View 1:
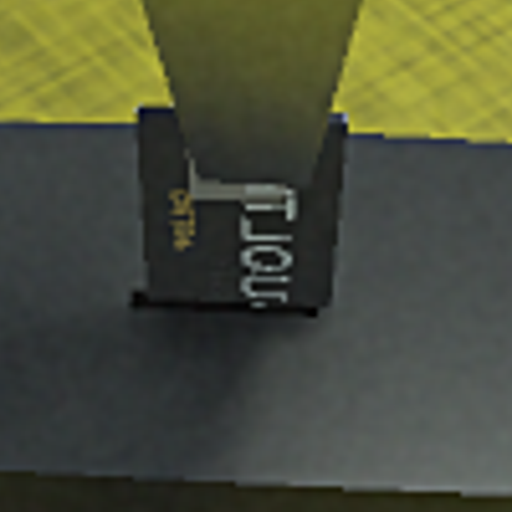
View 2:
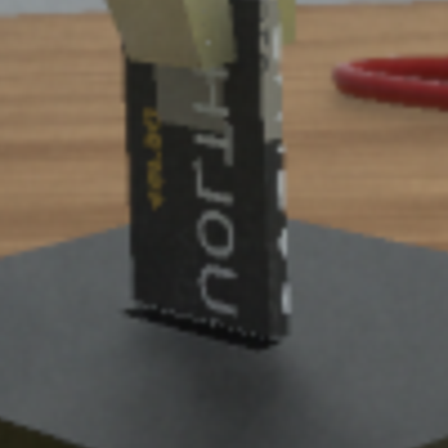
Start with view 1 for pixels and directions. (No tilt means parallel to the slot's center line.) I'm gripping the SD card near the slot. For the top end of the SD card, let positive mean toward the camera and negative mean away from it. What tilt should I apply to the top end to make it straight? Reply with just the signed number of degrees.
6
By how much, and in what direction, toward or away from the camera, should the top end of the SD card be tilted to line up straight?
6° toward the camera
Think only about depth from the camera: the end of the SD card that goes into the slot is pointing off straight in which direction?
Toward the camera
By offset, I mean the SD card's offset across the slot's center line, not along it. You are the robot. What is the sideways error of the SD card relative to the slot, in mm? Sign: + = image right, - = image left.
+2.0 mm
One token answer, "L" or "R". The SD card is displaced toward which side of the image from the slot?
R
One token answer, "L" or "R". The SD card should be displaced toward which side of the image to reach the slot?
L
